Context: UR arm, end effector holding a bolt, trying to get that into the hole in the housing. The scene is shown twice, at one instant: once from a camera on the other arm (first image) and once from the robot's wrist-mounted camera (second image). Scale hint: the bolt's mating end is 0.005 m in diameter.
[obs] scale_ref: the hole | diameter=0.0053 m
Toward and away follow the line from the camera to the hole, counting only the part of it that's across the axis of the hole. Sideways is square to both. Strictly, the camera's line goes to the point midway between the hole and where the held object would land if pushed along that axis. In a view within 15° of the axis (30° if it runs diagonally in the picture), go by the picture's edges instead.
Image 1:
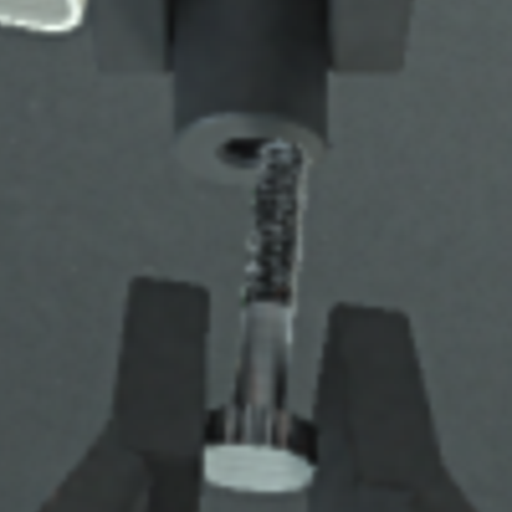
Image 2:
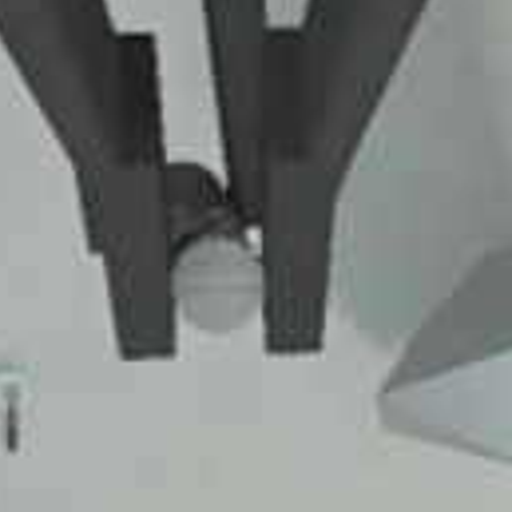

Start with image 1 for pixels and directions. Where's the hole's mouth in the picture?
(250, 153)
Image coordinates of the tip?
(283, 153)
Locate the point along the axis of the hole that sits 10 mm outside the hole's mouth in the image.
(250, 246)
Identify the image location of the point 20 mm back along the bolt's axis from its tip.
(264, 342)
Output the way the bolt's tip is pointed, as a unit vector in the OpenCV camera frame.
[0.09, -0.94, 0.32]
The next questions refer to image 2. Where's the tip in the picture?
(216, 227)
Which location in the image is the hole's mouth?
(195, 251)
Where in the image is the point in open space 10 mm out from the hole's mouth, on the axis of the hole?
(202, 271)
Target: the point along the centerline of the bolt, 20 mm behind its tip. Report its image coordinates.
(217, 261)
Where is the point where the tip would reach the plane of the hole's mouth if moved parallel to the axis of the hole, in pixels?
(214, 224)
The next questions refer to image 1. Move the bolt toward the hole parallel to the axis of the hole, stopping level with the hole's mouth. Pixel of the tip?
(283, 136)
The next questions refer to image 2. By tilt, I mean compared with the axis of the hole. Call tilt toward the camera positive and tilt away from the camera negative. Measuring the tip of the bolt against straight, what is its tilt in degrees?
-4.0°
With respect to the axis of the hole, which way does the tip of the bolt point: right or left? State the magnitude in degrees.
4.7 degrees right
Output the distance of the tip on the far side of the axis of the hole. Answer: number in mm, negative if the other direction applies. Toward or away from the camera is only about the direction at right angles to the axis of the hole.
-3
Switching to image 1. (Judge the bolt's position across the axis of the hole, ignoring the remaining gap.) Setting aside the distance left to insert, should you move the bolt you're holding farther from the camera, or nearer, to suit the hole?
Farther
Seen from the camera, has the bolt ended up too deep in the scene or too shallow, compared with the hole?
Too shallow
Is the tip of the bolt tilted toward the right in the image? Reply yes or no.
yes
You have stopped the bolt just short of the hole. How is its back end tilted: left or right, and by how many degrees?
Left, 5.4°
